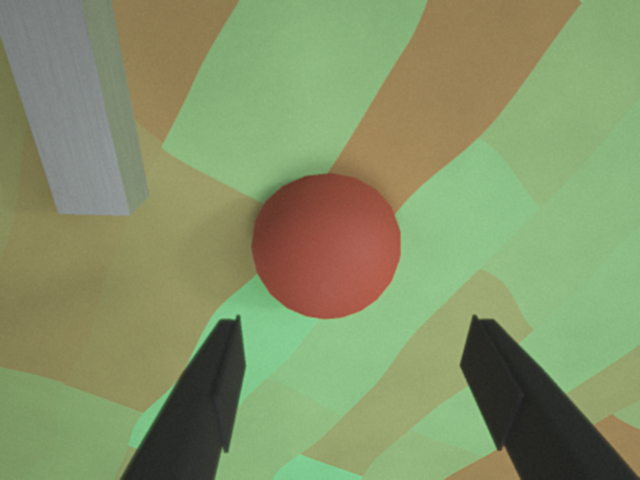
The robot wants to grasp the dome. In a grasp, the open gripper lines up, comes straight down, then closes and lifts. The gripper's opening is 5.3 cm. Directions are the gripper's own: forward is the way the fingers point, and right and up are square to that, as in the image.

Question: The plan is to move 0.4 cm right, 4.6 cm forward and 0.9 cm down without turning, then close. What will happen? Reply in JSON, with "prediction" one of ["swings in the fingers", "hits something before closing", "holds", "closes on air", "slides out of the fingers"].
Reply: {"prediction": "hits something before closing"}
